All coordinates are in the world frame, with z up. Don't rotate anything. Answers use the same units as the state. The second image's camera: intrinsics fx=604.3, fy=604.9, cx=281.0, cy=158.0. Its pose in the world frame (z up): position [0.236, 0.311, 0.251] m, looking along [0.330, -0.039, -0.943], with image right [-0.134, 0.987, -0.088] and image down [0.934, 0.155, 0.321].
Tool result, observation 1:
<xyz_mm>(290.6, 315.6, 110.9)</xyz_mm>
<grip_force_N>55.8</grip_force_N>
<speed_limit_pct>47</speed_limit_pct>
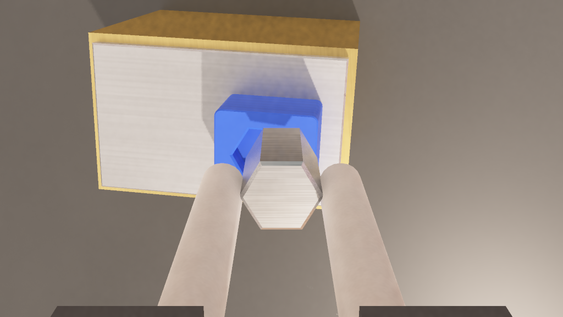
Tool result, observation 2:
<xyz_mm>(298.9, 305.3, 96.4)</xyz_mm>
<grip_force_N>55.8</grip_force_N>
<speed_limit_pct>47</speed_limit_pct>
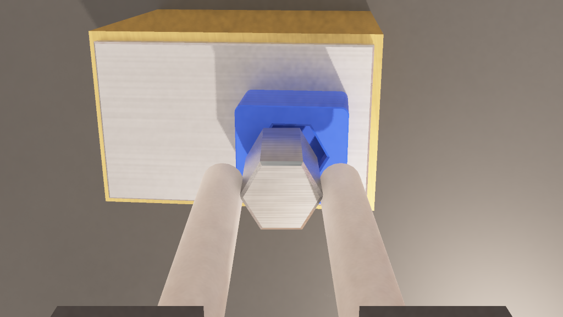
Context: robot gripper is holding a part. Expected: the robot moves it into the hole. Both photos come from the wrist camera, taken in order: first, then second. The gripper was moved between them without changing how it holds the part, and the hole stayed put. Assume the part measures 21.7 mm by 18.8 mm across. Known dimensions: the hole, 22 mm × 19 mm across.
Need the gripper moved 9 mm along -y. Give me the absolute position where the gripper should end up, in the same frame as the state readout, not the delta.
(298.9, 296.3, 96.4)
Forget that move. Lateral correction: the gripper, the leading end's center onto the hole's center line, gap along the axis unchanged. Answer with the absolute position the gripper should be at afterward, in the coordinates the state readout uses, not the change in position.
(298.6, 308.1, 96.4)
